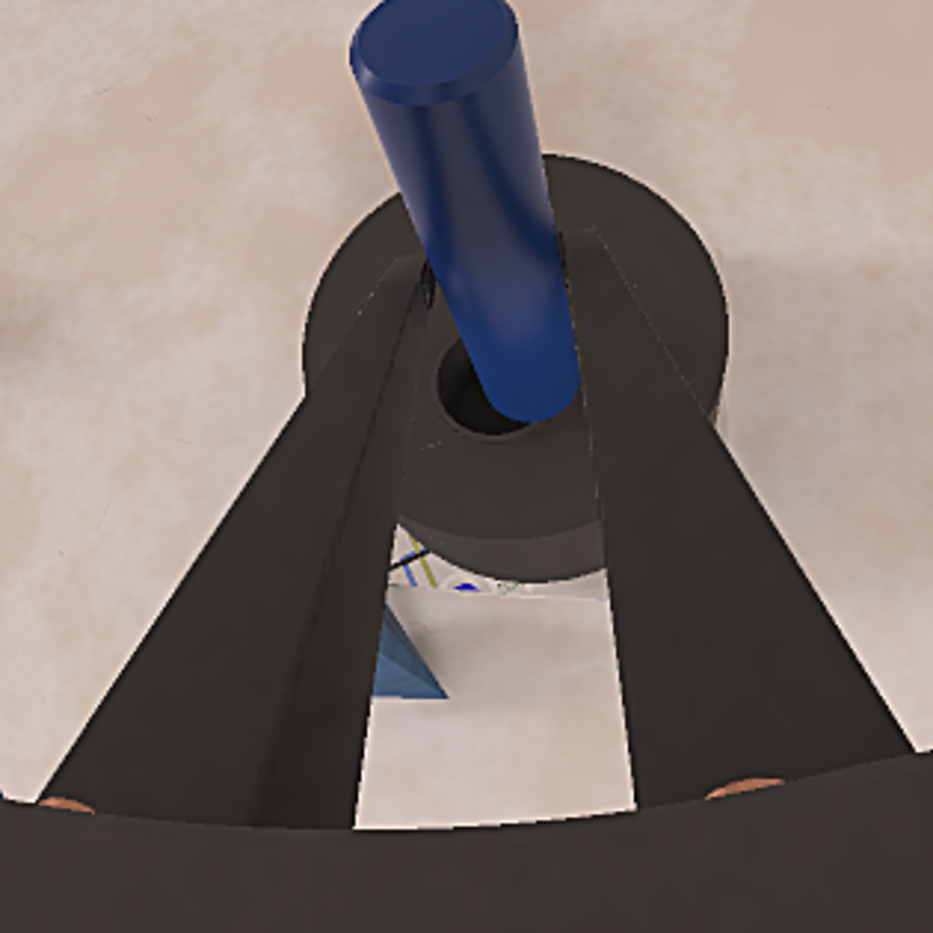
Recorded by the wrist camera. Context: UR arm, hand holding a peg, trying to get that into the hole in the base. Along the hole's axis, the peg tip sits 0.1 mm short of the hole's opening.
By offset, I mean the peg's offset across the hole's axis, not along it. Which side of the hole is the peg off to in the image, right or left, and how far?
Right, 7.5 mm
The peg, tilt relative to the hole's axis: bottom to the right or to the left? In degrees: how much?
0.0°
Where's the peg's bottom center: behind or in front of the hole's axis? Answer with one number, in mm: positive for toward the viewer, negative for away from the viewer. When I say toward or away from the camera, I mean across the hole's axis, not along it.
+3.1
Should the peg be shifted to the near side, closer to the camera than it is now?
No
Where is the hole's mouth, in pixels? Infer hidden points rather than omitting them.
(496, 378)
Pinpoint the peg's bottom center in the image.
(532, 379)
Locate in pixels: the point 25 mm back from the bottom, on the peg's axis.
(518, 331)
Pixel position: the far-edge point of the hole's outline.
(479, 327)
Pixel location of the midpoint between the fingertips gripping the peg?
(497, 251)
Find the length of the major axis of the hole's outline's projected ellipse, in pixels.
121
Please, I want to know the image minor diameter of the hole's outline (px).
109
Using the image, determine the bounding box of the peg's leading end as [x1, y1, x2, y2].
[491, 342, 573, 417]
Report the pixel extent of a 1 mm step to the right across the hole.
4.5
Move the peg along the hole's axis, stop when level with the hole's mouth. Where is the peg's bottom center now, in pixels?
(532, 379)
